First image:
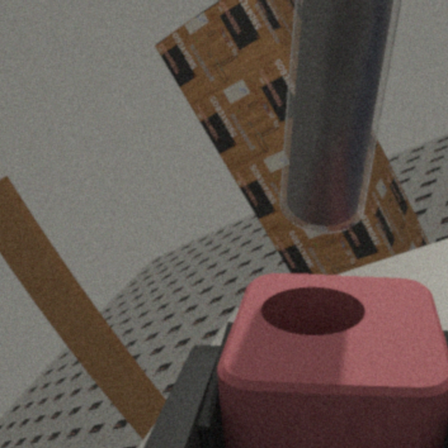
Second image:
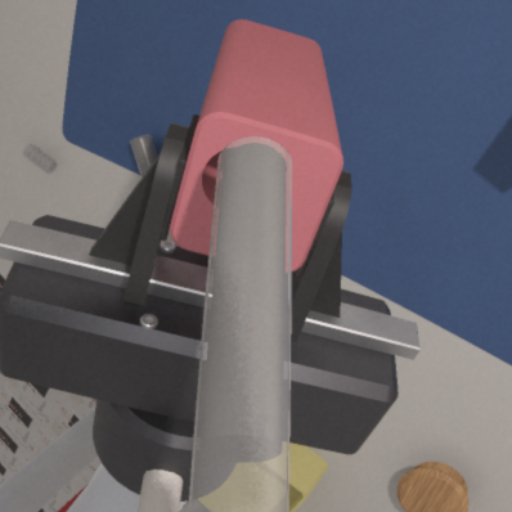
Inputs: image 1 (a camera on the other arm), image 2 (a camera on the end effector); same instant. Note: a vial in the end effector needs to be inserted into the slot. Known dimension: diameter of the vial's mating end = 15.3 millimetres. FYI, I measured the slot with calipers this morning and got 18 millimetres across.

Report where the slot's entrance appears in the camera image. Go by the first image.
[313, 309]
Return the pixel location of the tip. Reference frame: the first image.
[321, 209]
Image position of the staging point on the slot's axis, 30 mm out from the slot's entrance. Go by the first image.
[316, 135]
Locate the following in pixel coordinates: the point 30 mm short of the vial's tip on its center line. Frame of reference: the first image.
[340, 57]
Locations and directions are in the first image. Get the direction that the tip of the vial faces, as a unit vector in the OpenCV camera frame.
[-0.11, 0.68, 0.72]
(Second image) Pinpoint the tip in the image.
[255, 160]
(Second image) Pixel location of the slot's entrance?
[239, 181]
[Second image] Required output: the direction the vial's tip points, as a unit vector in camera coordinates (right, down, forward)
[0.03, -0.88, 0.48]
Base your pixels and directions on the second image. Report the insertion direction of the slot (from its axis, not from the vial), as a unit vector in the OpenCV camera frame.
[0.02, -0.66, 0.75]
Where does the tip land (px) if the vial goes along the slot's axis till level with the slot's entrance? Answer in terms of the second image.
[257, 134]
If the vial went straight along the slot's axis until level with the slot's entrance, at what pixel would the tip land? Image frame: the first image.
[319, 278]
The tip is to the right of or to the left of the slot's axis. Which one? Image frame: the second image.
Right
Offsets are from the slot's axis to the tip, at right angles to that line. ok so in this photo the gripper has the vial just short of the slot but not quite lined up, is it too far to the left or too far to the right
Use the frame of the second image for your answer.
too far to the right
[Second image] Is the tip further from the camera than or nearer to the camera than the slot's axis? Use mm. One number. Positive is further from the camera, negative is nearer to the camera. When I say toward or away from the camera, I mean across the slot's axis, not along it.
-12
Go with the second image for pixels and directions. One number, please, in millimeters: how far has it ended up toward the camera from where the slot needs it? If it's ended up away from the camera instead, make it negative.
+12 mm
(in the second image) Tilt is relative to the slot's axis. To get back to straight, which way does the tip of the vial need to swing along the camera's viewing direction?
Away from the camera
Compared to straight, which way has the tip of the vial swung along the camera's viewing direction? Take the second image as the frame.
Toward the camera
